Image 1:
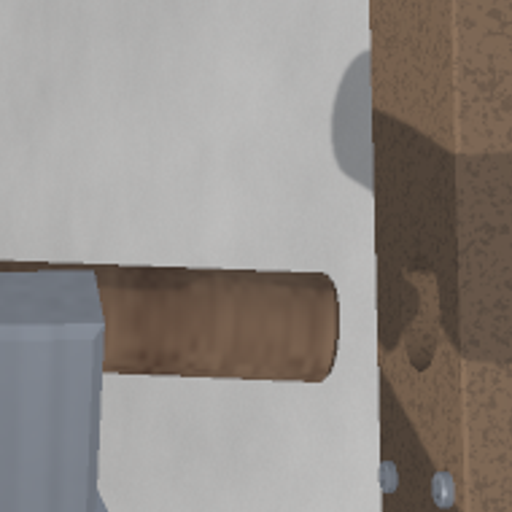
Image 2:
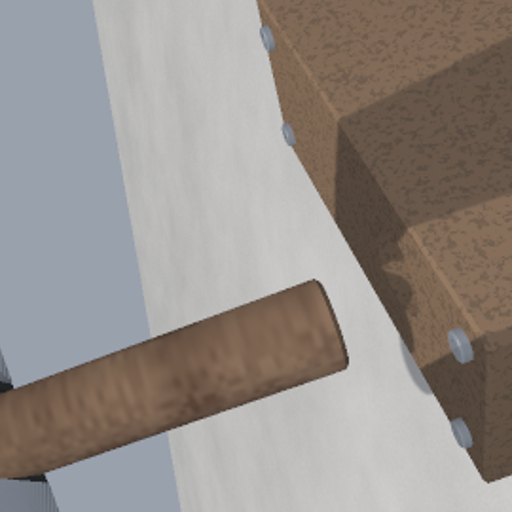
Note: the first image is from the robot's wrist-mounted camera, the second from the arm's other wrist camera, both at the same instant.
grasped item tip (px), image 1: (326, 327)
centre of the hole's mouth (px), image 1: (419, 313)
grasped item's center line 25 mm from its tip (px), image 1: (123, 319)
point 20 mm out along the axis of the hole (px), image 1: (251, 314)
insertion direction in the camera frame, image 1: [1.00, -0.01, -0.05]
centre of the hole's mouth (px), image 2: (395, 269)
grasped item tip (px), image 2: (334, 322)
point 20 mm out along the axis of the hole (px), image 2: (257, 324)
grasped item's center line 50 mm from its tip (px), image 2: (13, 436)
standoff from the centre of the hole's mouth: 10.0 mm
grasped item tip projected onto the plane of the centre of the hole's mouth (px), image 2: (402, 295)
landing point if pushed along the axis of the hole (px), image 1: (408, 327)
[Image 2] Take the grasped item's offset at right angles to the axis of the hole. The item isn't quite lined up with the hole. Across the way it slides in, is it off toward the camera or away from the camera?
away
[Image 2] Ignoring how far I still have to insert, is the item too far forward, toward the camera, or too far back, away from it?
It's too far back.
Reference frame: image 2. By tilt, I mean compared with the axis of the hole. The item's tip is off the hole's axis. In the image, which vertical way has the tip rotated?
Down
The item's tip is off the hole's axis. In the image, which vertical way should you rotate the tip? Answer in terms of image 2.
Up
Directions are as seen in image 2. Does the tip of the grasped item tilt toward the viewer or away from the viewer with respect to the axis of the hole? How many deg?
toward, 2 deg
